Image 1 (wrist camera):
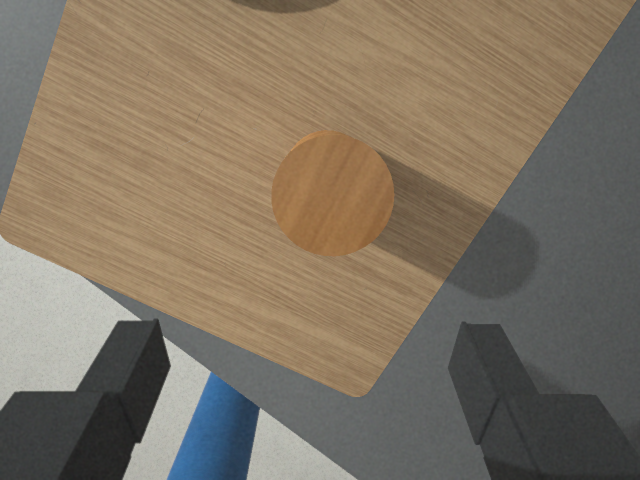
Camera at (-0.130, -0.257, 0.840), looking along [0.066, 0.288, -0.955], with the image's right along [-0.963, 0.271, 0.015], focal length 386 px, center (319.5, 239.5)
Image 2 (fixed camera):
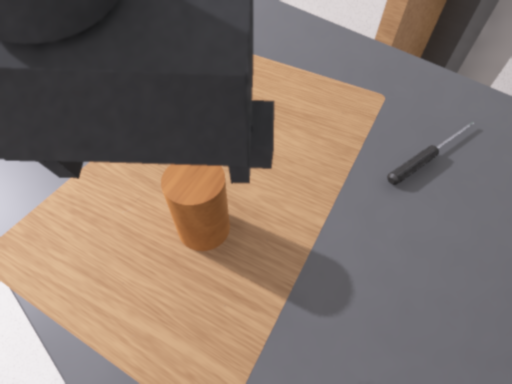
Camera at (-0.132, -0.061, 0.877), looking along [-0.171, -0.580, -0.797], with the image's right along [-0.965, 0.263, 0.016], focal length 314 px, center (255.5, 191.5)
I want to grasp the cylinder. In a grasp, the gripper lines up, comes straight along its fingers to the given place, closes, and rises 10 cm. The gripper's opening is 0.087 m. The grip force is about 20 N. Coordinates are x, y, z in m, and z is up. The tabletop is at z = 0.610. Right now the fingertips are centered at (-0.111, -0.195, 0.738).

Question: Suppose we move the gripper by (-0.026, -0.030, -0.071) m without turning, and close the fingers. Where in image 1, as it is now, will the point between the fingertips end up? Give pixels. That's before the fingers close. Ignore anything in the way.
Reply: (348, 186)

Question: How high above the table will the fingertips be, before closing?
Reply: 0.057 m

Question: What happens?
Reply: It's held firmly, and lifts cleanly.

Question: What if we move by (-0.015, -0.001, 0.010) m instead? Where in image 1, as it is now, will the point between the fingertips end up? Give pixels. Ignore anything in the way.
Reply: (362, 348)

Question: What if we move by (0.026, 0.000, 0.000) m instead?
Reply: (228, 365)

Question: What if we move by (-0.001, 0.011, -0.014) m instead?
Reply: (323, 347)

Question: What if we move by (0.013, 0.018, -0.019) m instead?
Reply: (290, 364)

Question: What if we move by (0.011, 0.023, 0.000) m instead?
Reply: (296, 413)

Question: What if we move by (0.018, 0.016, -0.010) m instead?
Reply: (273, 379)

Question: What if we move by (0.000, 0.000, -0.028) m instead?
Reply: (311, 302)

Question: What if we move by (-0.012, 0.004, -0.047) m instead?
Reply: (342, 283)
